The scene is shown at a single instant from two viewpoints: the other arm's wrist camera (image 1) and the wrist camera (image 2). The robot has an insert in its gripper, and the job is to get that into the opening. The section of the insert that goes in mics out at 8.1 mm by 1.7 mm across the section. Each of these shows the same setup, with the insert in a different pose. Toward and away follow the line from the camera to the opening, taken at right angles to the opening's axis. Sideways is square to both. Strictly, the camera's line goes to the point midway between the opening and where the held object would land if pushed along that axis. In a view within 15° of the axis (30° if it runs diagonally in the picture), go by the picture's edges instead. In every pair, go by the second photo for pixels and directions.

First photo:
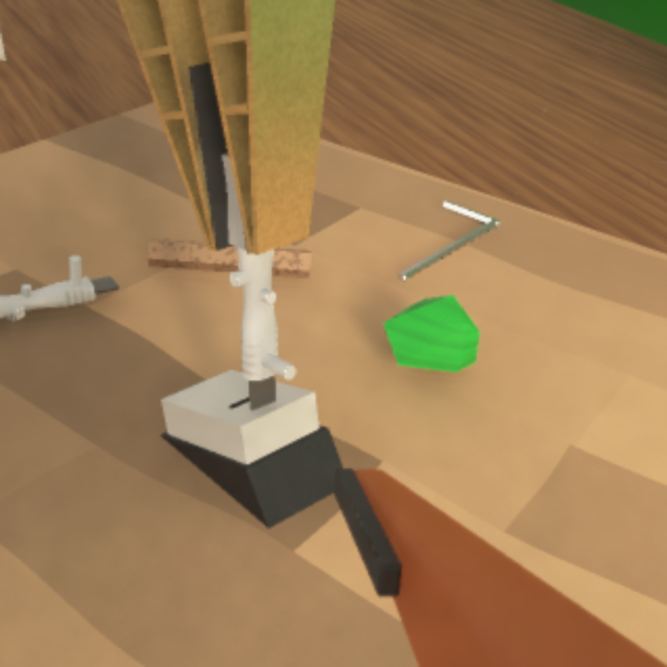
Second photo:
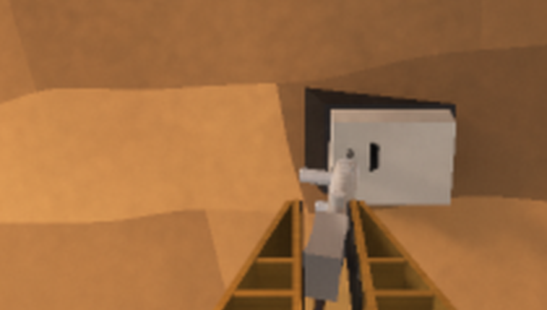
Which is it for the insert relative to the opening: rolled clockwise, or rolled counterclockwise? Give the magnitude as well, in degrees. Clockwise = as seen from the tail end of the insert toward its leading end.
Clockwise, 5 deg
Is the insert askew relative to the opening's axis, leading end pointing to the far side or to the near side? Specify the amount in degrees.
Far side, 2 deg
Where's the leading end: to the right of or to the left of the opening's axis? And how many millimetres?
Left, 6.9 mm
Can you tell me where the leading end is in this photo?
(350, 160)
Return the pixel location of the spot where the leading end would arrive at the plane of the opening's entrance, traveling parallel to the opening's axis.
(349, 160)

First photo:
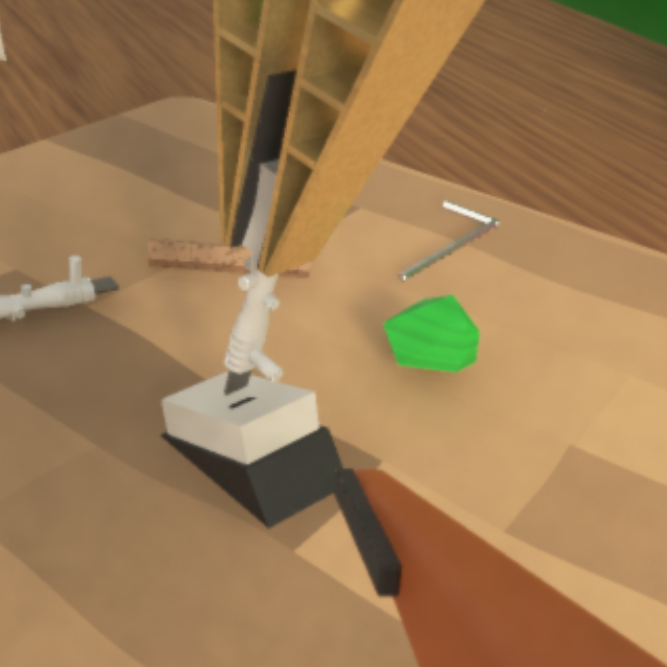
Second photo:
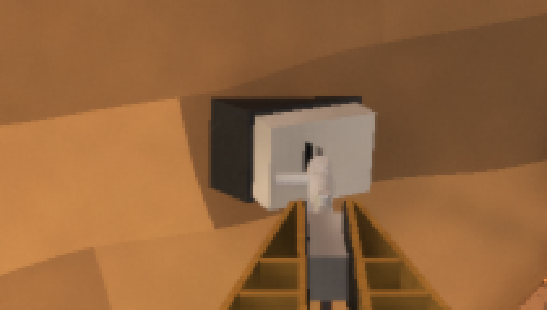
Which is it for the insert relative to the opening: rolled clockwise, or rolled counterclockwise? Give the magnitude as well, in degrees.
Counterclockwise, 3 deg
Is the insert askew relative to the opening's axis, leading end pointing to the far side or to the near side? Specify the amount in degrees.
Far side, 22 deg
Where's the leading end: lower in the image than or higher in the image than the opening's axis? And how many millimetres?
Higher, 1.4 mm
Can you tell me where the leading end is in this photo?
(319, 158)
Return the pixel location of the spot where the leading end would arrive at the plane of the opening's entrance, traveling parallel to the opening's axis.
(313, 154)

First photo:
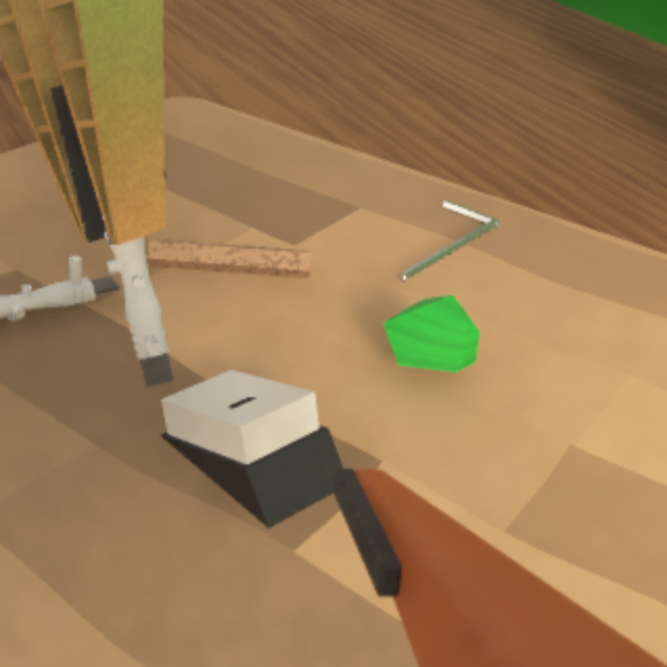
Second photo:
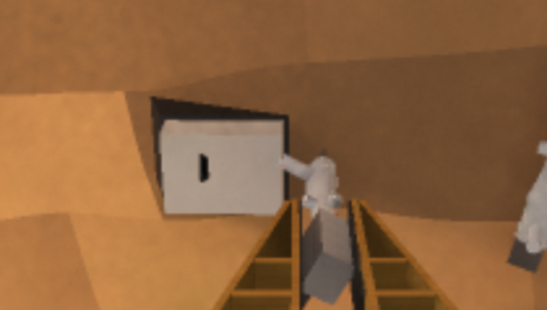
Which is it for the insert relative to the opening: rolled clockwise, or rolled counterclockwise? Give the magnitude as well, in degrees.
Clockwise, 28 deg
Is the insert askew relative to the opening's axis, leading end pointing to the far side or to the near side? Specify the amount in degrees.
Far side, 1 deg
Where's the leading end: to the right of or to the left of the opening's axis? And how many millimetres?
Right, 32.1 mm
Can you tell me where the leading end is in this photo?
(319, 158)
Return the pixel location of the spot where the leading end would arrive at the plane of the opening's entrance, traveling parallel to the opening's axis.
(319, 158)

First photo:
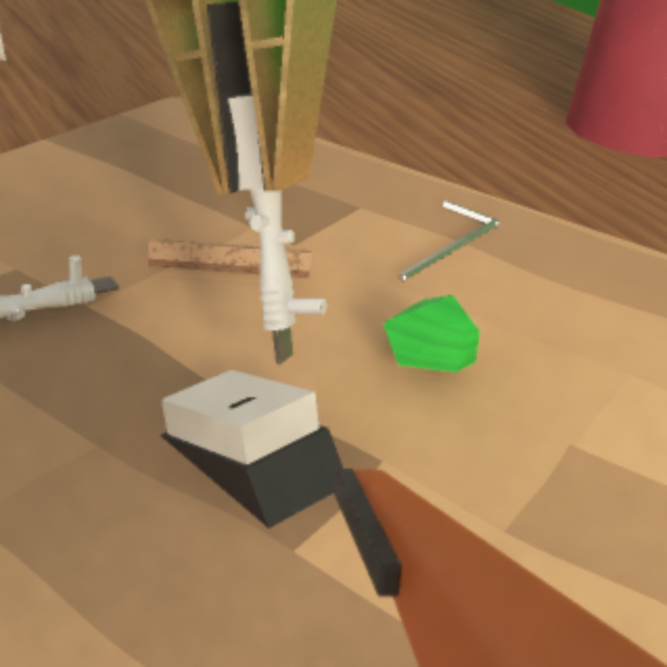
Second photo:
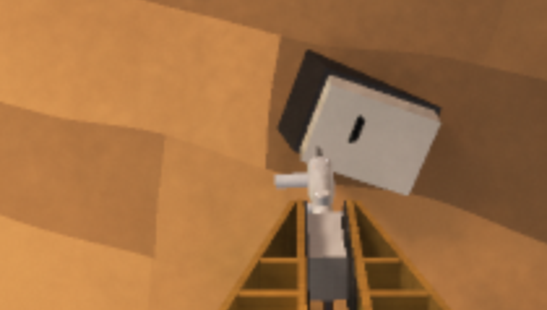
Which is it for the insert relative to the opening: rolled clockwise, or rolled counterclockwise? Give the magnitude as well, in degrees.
Counterclockwise, 23 deg
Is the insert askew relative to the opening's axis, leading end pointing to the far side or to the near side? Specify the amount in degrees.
Near side, 1 deg
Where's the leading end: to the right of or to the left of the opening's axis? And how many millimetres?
Left, 12.2 mm
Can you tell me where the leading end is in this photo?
(319, 158)
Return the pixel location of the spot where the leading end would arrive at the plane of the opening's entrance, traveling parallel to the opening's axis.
(317, 144)

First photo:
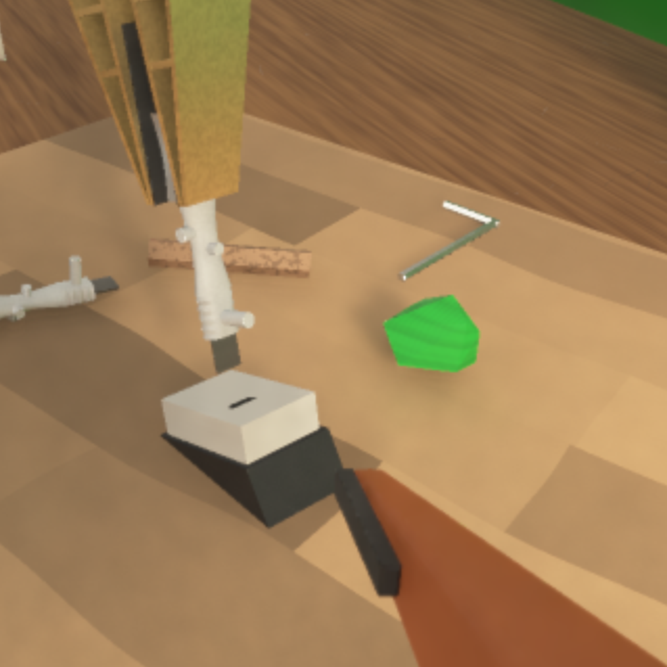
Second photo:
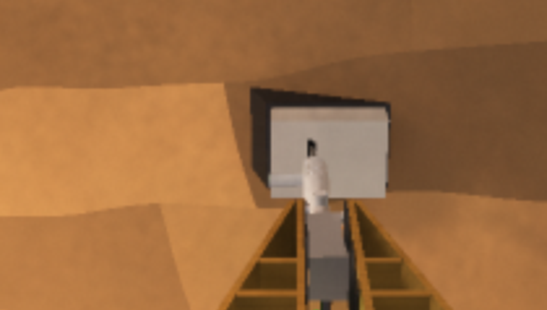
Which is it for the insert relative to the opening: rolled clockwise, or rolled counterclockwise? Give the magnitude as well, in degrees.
0 deg
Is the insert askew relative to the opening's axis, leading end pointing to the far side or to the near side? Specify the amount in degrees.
0 deg
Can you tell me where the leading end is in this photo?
(312, 158)
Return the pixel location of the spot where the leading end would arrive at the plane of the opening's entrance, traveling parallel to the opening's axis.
(311, 144)
